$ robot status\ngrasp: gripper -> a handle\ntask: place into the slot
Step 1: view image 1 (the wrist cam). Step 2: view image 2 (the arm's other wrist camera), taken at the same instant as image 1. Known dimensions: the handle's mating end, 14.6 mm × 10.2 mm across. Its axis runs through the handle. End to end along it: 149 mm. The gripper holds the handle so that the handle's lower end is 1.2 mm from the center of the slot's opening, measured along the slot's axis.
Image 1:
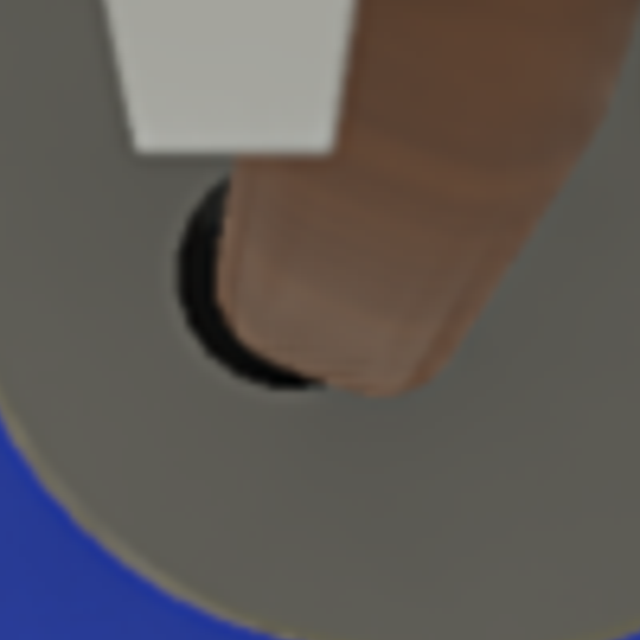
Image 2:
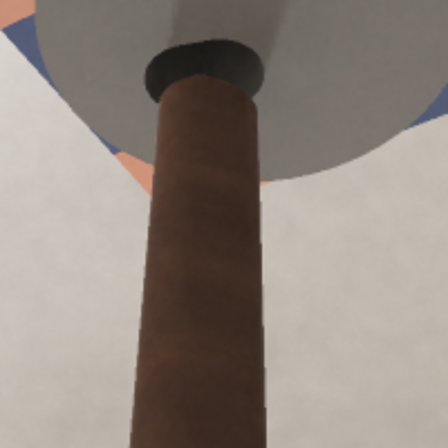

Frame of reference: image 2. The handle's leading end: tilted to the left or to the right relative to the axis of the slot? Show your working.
Leading end at (209, 94)
50 mm back along its center line: (201, 364)
If it were straight, that would be at (219, 384)
The difference has a component of 17.3 px to the left
At about 8.78 px/mm, that's 17.3 / 8.78 = 2.0 mm
Its back end leans asin(2.0 / 50) = 2° that way, so its leading end points to the right
Final answer: right
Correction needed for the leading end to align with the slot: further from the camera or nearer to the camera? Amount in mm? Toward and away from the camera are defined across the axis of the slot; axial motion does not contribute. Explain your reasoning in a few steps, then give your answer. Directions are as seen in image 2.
Leading end at (209, 94), slot at (204, 77)
Gap along the axis ≈ 1.2 mm
Pushed straight in, it lands at (209, 88)
Its miss has a component of 11.1 px further from the camera
Scale that way ≈ 5.13 px/mm
Offset = 11.1 / 5.13 = 2.2 mm
Final answer: 2.2 mm nearer
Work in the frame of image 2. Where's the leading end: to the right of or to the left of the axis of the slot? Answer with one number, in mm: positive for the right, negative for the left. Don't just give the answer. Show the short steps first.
Leading end at (209, 94), slot at (204, 77)
Gap along the axis ≈ 1.2 mm
Pushed straight in, it lands at (209, 88)
Its miss has a component of 4.1 px to the right
Scale that way ≈ 6.76 px/mm
Offset = 4.1 / 6.76 = 0.6 mm
Final answer: 0.6
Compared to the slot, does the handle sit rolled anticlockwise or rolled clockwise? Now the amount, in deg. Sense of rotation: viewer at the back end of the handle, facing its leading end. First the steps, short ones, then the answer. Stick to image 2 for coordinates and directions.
Across its leading end, its midline runs from (181, 86) to (236, 101)
Matched to the slot, that would run from (180, 98) to (238, 89)
So it's rolled about 31° clockwise
Final answer: 31 degrees clockwise
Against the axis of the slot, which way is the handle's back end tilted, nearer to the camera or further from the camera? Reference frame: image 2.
nearer
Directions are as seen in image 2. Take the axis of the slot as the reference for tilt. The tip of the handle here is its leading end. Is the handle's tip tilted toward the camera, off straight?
No.
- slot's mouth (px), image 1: (327, 268)
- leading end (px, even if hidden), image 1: (337, 304)
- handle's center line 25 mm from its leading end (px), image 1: (369, 222)
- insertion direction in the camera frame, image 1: [-0.04, -0.10, 0.99]
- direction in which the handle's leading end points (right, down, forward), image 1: [0.00, -0.01, 1.00]
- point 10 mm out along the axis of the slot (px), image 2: (205, 124)
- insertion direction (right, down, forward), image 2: [-0.06, -0.75, 0.66]
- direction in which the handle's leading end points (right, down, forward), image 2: [-0.02, -0.69, 0.72]
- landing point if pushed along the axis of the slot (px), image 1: (335, 306)
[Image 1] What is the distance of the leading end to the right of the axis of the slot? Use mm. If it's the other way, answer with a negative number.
0.5
